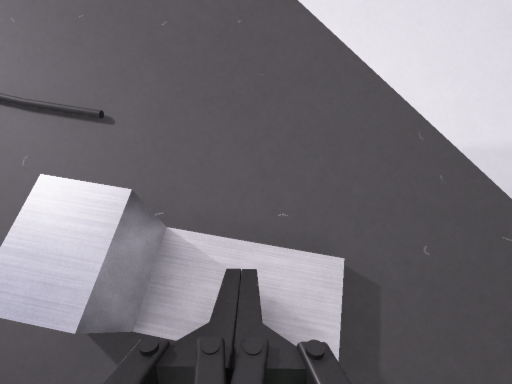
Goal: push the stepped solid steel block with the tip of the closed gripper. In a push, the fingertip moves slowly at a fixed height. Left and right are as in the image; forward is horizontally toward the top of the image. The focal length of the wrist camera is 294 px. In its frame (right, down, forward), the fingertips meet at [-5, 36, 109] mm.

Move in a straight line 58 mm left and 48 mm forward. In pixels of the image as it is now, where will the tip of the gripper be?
[111, 175]

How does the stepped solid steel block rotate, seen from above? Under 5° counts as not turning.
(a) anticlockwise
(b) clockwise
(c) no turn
a

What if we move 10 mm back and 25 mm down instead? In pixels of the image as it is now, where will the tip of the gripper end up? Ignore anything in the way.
[244, 320]

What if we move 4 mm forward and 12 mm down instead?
[243, 281]

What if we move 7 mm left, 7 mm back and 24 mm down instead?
[228, 311]

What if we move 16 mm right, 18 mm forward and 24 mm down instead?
[278, 254]

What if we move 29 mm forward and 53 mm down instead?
[247, 245]

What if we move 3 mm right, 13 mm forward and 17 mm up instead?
[249, 240]

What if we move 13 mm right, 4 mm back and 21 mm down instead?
[275, 304]
